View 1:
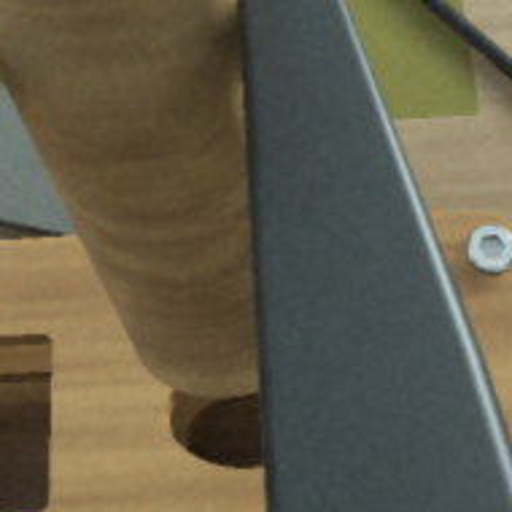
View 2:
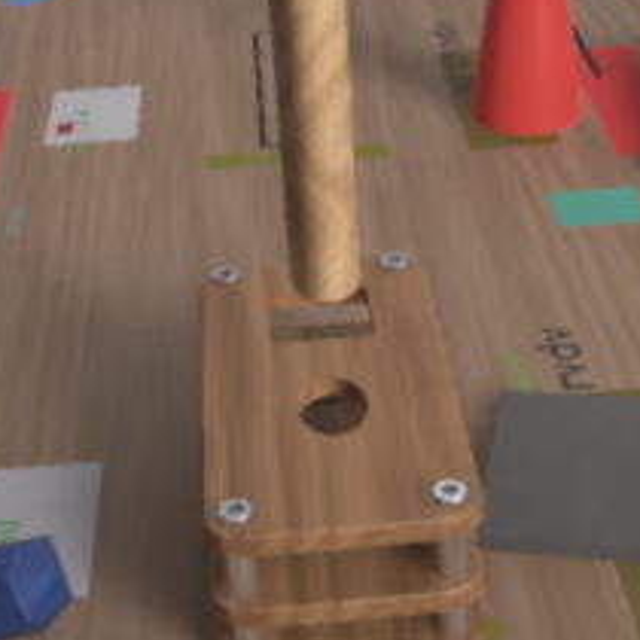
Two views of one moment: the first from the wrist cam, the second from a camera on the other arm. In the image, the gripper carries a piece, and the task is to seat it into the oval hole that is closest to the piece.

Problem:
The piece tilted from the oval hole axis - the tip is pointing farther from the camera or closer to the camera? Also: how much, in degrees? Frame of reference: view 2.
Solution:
0°

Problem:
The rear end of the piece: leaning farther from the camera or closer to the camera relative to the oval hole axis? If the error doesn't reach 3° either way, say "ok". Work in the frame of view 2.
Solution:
ok

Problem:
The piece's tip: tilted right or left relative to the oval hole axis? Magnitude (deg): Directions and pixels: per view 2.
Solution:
0°

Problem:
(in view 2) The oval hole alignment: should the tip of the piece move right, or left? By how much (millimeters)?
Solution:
left, 0.1 mm
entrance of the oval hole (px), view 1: [246, 410]
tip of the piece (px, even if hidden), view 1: [222, 339]
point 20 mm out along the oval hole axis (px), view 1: [228, 356]
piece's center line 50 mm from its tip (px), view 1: [153, 137]
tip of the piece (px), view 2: [324, 278]
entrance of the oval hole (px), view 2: [332, 405]
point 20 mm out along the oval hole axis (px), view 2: [326, 306]
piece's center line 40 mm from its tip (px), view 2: [310, 50]
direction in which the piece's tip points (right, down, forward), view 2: [0.05, 0.84, 0.53]
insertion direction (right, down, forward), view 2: [0.05, 0.84, 0.53]
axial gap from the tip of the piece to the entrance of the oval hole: 25.4 mm
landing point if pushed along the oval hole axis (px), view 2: [332, 405]
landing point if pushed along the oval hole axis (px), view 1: [246, 409]
